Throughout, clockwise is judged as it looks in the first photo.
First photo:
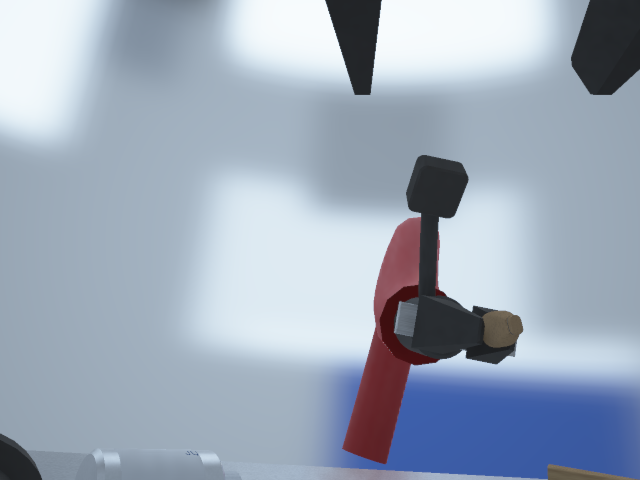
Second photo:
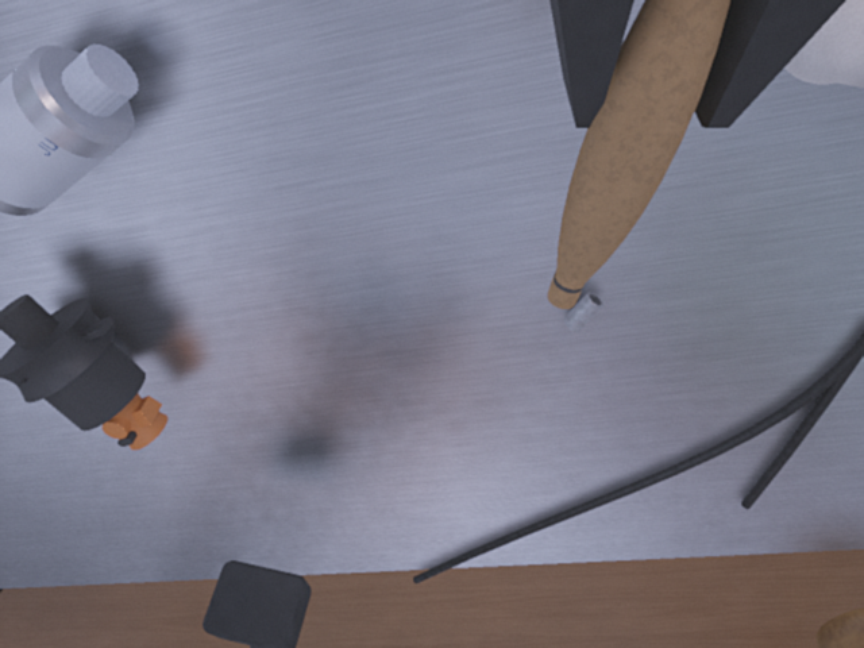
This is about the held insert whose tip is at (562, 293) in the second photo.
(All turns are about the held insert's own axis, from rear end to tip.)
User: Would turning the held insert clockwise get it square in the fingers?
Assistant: Yes
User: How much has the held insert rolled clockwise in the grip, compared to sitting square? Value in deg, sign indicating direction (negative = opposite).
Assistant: -19.2
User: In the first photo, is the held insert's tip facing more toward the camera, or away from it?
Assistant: Toward
